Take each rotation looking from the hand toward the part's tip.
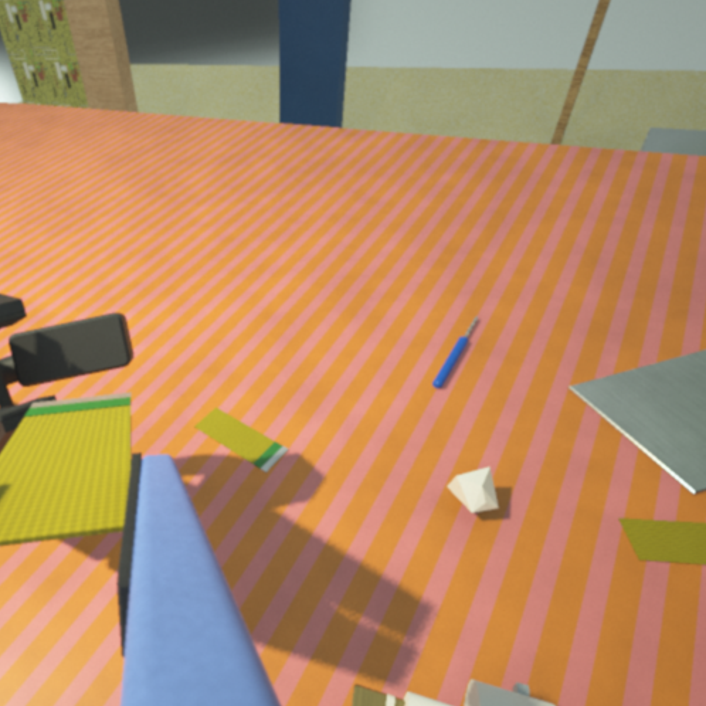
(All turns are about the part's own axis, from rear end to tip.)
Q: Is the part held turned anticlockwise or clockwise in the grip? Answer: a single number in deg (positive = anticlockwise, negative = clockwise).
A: 3
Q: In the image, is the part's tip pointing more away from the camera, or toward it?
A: away
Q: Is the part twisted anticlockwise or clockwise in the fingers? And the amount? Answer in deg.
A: anticlockwise, 3 deg
